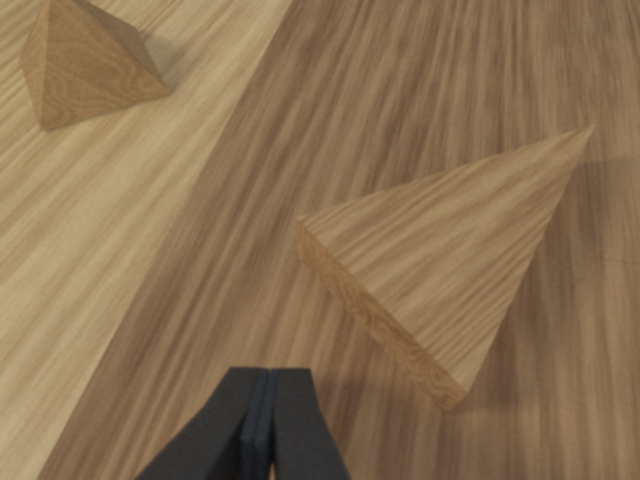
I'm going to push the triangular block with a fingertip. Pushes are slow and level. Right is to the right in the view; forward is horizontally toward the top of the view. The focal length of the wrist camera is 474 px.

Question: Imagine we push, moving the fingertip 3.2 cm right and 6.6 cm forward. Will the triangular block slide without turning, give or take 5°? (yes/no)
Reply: no
